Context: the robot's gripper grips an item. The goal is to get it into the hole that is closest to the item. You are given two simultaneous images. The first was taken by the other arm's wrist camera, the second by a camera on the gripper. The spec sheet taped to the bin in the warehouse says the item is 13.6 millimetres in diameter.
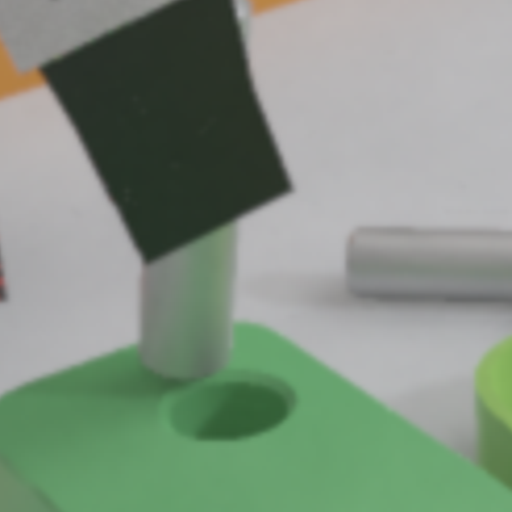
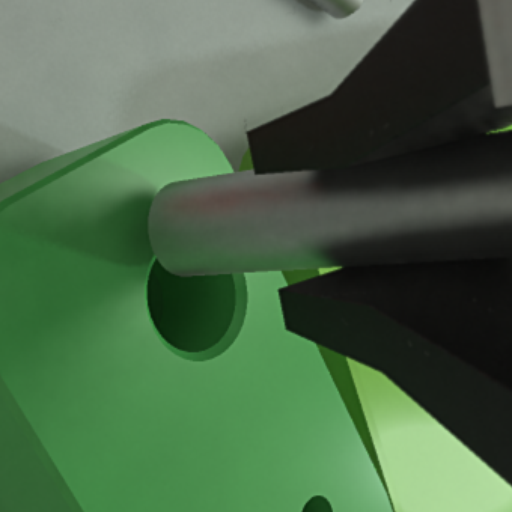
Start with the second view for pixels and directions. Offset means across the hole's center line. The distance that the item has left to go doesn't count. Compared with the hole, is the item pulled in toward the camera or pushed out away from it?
Pulled in
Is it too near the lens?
Yes
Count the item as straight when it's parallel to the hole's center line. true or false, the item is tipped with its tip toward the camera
true
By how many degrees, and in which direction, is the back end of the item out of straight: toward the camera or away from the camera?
7.7°, away from the camera
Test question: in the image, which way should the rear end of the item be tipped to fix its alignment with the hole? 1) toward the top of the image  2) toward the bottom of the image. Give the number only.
1
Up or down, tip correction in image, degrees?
Down 3.7°
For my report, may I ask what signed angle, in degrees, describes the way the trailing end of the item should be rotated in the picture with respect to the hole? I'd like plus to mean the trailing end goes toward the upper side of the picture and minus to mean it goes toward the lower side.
+3.7°
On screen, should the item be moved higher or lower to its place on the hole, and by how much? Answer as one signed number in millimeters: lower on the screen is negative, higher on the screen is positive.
-10 mm
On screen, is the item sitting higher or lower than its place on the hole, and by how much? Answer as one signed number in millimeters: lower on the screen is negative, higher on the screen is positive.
+10 mm
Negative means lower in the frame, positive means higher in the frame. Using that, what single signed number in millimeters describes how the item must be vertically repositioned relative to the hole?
-10 mm
